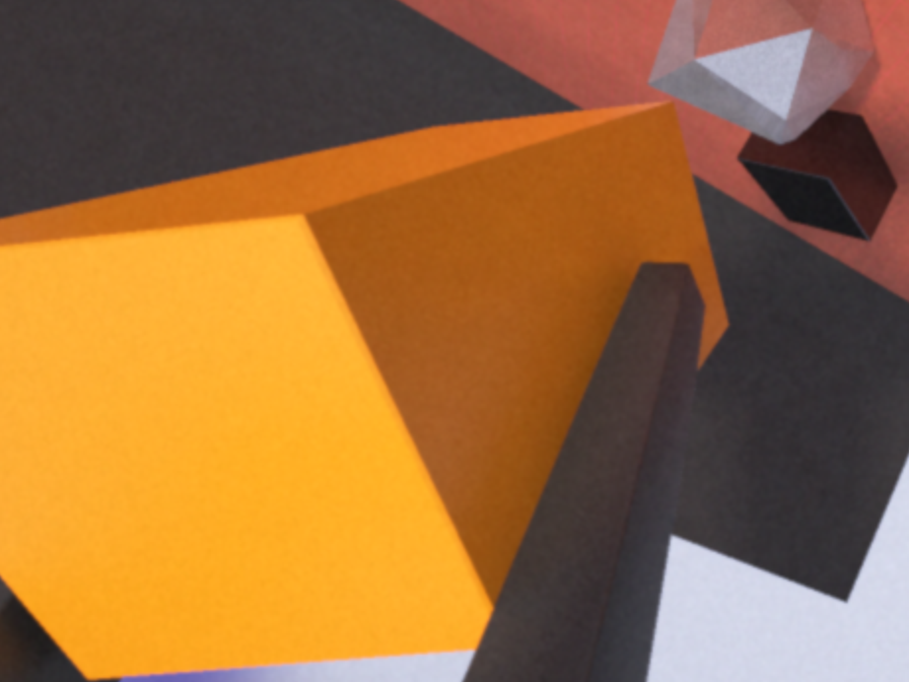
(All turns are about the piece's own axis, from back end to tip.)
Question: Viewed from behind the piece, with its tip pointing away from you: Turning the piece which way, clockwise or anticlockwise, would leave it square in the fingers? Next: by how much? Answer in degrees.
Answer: clockwise, 7°
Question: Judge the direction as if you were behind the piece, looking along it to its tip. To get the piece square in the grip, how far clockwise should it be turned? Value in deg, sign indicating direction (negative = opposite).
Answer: 7
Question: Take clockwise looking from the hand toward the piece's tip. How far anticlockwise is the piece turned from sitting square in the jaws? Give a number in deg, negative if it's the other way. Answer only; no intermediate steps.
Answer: 7
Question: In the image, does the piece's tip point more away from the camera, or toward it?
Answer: away
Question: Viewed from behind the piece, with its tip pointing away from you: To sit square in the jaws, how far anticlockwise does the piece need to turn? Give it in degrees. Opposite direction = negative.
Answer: -7
